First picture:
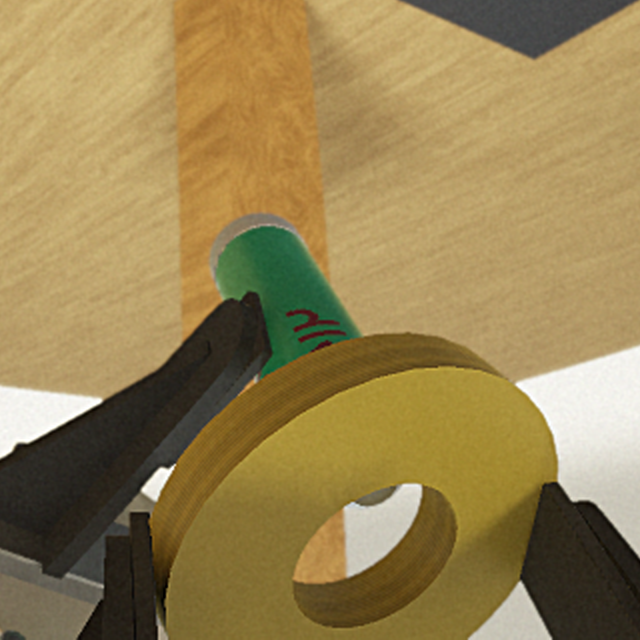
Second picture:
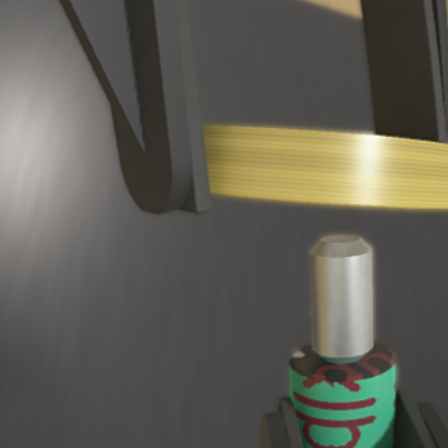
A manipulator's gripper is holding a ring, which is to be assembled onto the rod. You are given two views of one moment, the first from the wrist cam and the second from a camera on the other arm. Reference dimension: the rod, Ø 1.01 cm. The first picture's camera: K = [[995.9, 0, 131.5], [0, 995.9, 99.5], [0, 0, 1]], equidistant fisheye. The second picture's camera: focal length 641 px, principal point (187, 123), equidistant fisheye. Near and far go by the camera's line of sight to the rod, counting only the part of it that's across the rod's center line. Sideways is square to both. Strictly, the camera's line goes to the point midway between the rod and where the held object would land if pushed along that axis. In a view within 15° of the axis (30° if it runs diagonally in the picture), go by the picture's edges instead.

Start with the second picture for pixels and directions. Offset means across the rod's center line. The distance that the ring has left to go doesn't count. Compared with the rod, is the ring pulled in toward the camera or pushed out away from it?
Pulled in

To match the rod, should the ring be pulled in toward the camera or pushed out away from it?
Pushed out

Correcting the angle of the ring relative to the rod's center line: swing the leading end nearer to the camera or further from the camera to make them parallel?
Further

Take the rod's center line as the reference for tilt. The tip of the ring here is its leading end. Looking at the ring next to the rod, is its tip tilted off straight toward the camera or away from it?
Its tip is tilted off toward the camera.

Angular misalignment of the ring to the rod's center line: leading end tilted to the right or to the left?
Left

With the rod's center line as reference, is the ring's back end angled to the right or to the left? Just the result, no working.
Right
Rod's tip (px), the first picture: (373, 486)
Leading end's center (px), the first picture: (345, 516)
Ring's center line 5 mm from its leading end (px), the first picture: (364, 541)
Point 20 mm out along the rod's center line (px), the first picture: (426, 590)
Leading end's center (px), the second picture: (303, 196)
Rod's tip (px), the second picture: (340, 238)
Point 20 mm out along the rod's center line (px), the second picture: (334, 110)
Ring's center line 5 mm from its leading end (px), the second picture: (306, 163)
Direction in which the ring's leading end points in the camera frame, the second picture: [-0.08, 0.99, -0.06]
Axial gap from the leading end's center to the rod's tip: 7.4 mm
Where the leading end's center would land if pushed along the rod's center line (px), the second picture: (305, 243)
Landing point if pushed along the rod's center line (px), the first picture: (328, 480)
